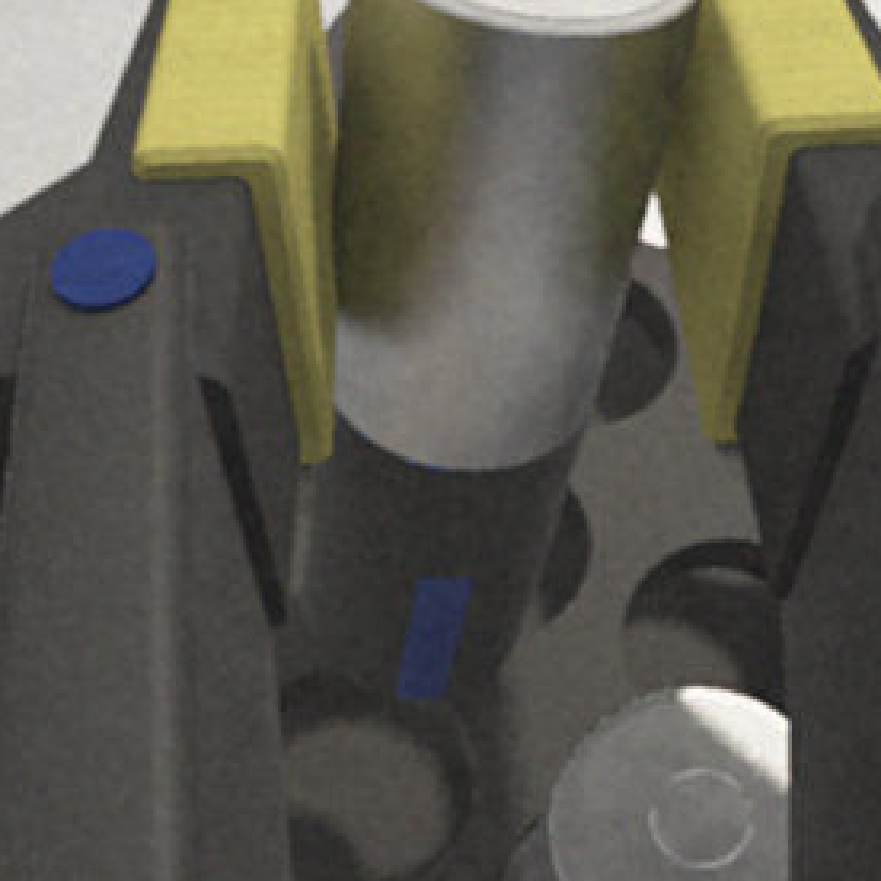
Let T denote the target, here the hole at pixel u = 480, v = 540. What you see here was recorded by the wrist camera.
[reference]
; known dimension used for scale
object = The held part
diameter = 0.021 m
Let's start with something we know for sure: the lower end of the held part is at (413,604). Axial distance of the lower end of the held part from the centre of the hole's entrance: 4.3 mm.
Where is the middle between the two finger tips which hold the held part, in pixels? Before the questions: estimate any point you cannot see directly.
(493,40)
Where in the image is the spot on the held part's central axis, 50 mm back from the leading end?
(489,198)
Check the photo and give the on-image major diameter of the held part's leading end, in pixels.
222 px
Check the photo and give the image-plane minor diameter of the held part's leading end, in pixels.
182 px
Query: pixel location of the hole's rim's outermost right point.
(591,548)
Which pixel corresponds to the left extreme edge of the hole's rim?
(368,530)
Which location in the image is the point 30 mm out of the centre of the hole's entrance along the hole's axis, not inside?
(502,379)
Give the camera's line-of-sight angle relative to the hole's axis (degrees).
26°
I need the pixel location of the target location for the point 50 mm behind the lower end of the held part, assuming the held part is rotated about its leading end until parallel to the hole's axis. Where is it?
(426,286)
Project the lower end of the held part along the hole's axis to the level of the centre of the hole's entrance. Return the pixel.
(412,621)
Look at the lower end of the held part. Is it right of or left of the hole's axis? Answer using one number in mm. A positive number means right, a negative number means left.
-5.9
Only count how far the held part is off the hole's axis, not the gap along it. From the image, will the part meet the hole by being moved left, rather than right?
No
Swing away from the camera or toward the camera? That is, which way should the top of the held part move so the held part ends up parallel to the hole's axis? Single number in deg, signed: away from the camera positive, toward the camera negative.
-10
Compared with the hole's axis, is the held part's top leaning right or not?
yes
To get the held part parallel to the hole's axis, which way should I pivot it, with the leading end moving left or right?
right
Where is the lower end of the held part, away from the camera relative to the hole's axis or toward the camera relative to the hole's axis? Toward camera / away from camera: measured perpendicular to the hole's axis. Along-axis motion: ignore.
toward
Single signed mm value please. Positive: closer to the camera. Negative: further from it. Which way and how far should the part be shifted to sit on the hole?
-9.5
